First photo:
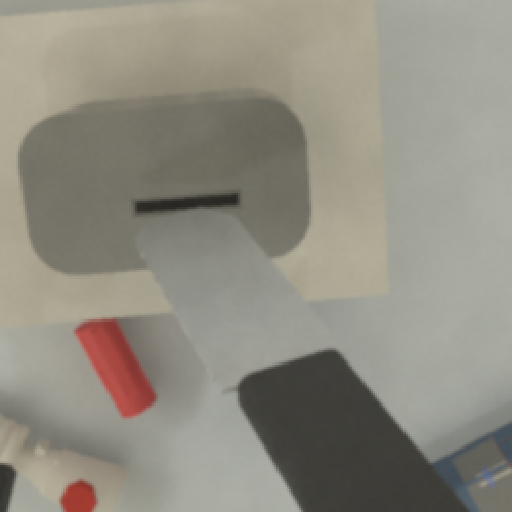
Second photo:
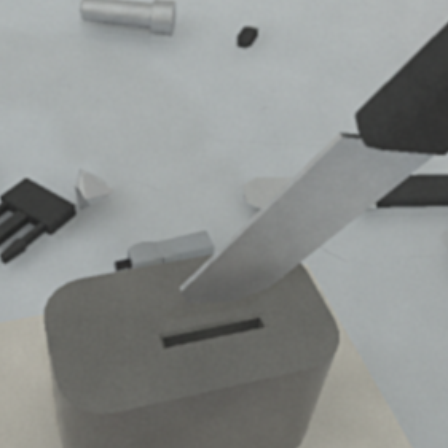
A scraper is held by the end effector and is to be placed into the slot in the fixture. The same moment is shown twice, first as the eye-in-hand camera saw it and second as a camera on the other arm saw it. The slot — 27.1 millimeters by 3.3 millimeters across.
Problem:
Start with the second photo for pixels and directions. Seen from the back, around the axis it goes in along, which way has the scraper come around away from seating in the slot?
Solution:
Counterclockwise
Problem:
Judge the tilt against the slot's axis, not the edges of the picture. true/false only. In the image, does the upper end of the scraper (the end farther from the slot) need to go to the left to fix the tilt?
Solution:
true
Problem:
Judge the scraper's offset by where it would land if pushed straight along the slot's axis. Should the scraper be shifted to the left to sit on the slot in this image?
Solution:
No
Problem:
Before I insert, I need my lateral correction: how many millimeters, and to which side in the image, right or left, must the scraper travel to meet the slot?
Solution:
2.1 mm, right
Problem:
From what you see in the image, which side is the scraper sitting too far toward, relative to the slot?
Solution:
The left
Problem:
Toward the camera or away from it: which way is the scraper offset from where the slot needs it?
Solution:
Toward
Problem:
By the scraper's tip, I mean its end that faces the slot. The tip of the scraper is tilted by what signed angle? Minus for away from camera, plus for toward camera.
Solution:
-7°
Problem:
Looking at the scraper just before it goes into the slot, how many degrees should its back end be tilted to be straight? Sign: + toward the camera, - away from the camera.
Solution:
-7°
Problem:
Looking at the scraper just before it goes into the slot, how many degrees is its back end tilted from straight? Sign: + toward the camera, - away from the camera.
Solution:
+7°
